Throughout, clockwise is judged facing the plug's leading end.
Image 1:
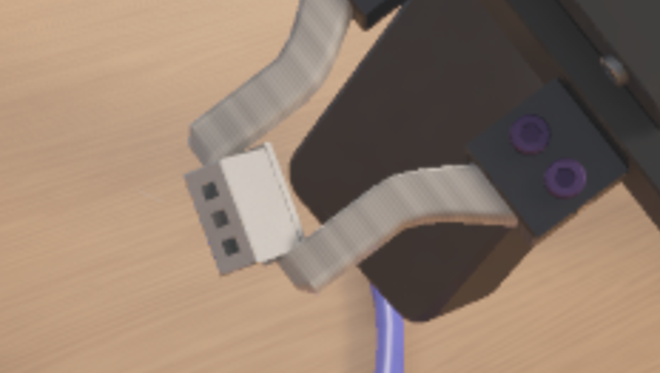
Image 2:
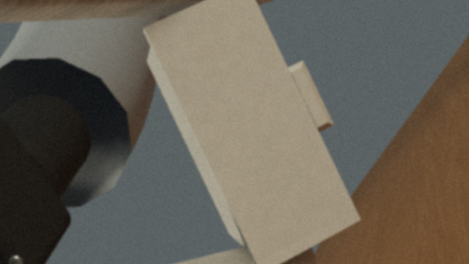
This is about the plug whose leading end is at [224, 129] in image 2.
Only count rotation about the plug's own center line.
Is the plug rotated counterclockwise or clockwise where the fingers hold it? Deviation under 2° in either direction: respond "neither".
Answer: Clockwise

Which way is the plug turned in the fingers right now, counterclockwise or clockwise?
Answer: Clockwise
